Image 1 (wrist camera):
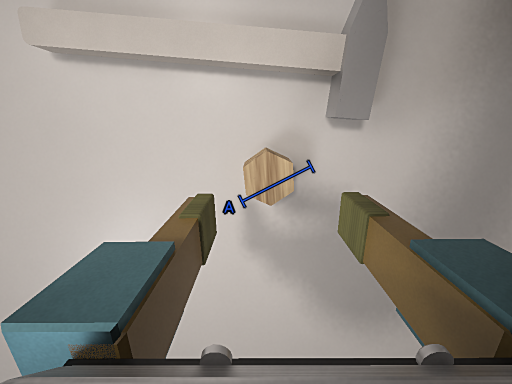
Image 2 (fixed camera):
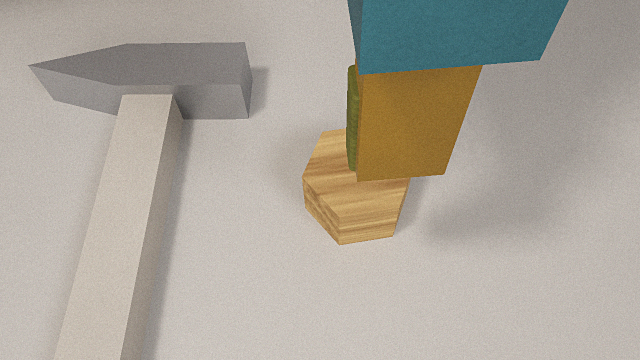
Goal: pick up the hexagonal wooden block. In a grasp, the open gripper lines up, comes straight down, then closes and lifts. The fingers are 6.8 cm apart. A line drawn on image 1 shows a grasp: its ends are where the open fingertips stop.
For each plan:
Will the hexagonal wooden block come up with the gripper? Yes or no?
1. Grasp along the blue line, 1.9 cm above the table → Yes
